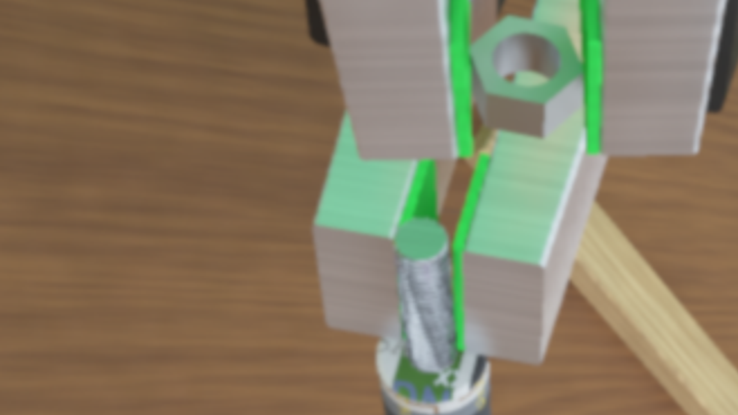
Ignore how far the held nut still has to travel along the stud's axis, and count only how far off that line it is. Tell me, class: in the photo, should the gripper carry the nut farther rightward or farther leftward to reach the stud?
It should carry it farther leftward.

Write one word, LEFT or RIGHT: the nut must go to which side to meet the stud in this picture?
LEFT
